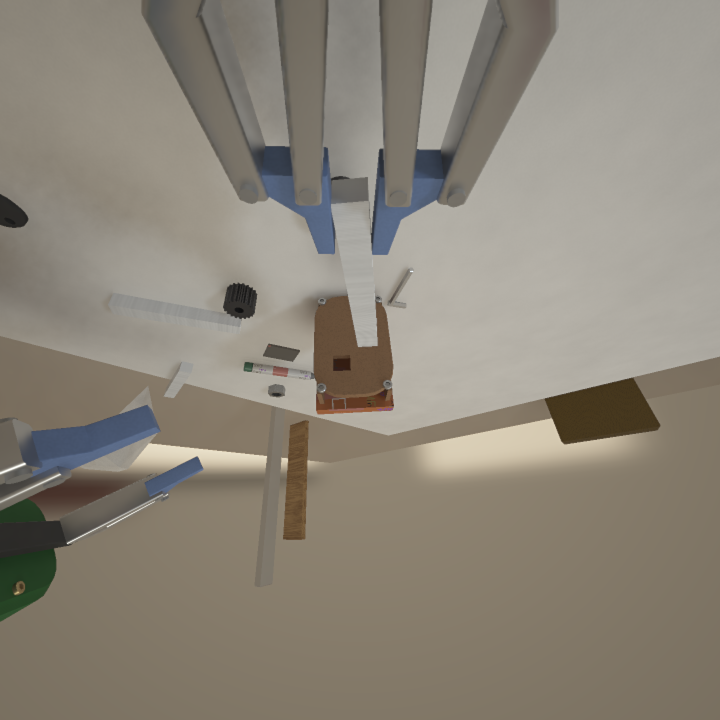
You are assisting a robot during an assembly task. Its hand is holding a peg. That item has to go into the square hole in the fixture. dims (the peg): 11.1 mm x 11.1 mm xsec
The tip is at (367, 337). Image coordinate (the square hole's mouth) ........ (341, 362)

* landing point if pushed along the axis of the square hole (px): (366, 361)
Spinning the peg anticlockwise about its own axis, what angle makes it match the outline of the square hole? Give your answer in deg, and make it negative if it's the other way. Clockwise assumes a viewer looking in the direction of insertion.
3
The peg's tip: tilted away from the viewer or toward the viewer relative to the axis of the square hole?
away
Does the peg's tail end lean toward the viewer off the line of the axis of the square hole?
yes
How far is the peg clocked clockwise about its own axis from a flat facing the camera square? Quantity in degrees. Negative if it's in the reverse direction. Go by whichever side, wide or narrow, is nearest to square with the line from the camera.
5
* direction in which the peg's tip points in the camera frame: [0.09, 0.43, 0.90]
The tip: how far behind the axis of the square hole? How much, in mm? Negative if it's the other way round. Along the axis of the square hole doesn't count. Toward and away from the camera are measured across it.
0.8
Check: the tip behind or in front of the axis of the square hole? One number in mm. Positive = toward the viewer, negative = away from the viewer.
-0.8
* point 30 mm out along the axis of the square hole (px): (339, 338)
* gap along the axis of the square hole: 28.8 mm
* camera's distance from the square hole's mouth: 18.5 cm
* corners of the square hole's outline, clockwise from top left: (332, 355), (350, 355), (350, 370), (333, 371)
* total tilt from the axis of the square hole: 6 degrees
